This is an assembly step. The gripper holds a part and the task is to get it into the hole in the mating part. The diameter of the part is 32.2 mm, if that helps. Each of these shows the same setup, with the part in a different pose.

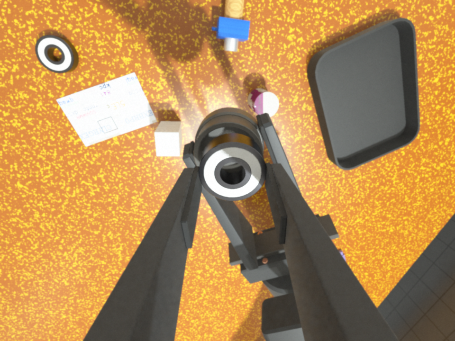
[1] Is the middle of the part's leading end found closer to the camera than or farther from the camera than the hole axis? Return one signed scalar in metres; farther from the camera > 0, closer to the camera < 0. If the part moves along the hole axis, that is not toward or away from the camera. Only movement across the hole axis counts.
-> 0.000
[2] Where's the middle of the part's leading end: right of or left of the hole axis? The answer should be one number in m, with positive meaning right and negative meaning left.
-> 0.002
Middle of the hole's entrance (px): [228, 156]

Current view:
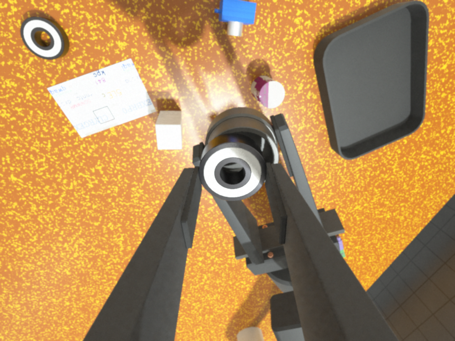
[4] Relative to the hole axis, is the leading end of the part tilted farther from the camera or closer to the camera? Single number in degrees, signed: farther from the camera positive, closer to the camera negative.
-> 5
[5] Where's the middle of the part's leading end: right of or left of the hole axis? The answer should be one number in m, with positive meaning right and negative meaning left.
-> -0.005
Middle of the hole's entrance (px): [242, 161]
